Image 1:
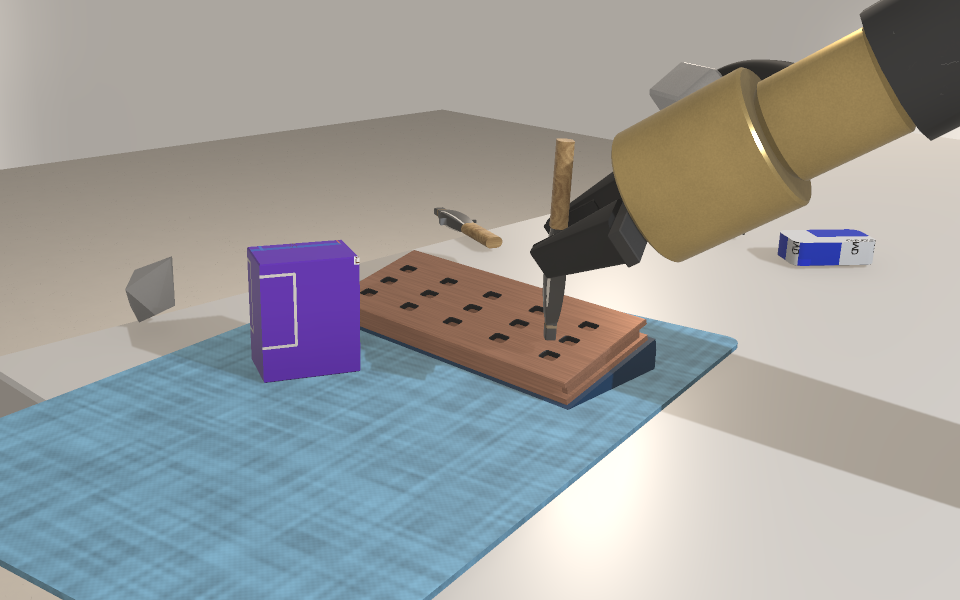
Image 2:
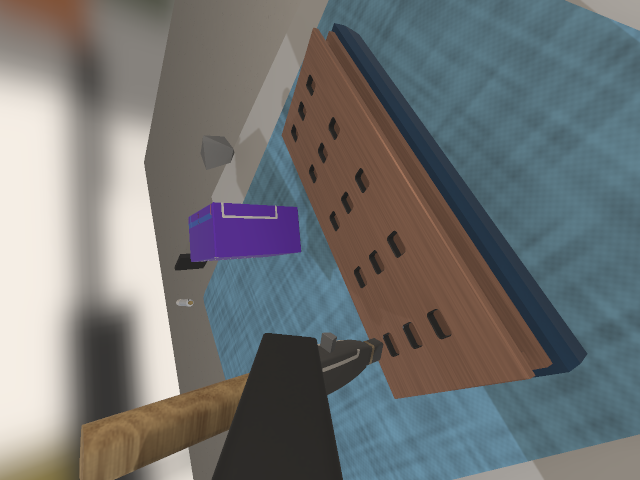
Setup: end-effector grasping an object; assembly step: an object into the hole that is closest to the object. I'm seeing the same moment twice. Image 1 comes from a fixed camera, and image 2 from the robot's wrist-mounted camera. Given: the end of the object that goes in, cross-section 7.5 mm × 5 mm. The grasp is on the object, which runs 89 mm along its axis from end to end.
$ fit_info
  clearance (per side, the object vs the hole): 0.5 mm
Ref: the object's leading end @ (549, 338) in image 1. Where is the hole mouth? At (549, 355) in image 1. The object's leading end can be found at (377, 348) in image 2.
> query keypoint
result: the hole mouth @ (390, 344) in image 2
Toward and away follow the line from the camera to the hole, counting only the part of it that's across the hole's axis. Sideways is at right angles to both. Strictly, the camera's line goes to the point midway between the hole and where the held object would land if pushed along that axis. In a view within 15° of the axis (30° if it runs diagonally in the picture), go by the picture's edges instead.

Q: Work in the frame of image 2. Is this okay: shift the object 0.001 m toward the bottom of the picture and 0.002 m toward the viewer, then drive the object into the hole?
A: No. That move goes the wrong way. Swing the object's back end 17 degrees away from the viewer, pivoting on its tip. Twist it 44 degrees anticlockwise, as seen from its back end. Move the object 0.001 m toward the bottom of the picture and 0.002 m away from the viewer. Then push it straight in.

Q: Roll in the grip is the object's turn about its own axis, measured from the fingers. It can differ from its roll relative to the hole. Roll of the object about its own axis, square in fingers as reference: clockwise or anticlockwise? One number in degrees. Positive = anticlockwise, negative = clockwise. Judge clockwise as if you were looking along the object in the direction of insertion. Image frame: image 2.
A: +20
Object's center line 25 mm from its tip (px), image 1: (553, 284)
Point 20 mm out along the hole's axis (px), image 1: (545, 317)
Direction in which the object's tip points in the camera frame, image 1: [-0.06, 0.96, 0.27]
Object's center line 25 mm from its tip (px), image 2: (331, 366)
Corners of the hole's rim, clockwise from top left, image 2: (382, 336), (390, 332), (399, 353), (391, 356)
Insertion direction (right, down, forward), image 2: [0.87, -0.15, 0.47]
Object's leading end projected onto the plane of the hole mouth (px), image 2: (392, 342)
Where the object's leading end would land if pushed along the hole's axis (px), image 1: (551, 353)

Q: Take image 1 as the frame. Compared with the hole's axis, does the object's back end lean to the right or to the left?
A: Right

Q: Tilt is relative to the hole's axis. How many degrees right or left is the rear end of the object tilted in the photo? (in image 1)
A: 11° right.
